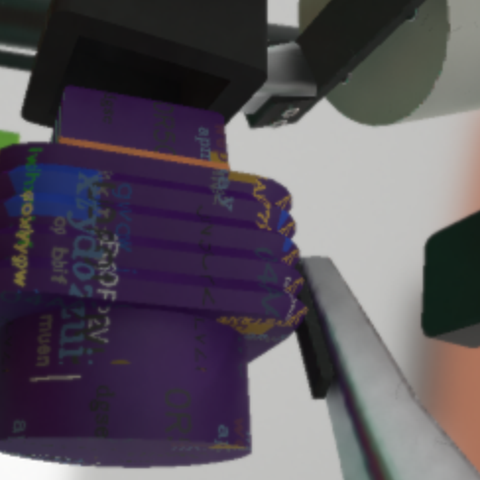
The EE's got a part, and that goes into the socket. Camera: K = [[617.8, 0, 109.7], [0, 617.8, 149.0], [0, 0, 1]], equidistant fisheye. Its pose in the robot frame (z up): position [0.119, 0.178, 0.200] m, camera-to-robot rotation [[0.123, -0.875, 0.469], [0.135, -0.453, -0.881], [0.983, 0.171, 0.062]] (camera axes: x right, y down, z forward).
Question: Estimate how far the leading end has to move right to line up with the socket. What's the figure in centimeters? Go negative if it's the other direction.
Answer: 0.02
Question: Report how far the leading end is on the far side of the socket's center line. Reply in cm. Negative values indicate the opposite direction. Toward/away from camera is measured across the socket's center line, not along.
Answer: 0.02
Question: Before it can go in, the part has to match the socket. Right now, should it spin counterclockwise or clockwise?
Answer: clockwise
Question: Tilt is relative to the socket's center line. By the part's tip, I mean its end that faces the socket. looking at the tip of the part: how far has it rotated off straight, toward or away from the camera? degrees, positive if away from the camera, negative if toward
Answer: +7°
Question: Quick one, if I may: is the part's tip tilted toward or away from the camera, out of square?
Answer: Away
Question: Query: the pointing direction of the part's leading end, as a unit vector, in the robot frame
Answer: [0.99, -0.14, -0.08]
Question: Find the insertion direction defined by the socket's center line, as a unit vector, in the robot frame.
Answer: [1.00, 0.00, 0.02]
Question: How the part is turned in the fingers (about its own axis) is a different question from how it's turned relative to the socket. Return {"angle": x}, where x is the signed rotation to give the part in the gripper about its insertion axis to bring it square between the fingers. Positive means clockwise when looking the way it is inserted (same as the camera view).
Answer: {"angle": -15}
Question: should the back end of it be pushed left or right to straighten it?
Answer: left
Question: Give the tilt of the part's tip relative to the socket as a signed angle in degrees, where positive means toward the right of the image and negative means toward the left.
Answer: -6°
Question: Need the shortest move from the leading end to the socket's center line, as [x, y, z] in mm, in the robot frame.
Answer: [0.0, 0.2, 0.2]
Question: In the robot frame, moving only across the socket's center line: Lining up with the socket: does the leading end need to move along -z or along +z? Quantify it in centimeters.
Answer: +z, 0.02 cm
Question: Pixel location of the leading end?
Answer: (125, 143)
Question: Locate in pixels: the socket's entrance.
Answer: (133, 98)
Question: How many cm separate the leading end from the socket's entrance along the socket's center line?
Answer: 1.12 cm
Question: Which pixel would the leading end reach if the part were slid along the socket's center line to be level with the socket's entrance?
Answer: (132, 98)
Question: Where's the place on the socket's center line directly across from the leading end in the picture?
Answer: (126, 142)
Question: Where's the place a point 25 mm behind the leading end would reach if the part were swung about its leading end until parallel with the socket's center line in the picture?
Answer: (108, 255)
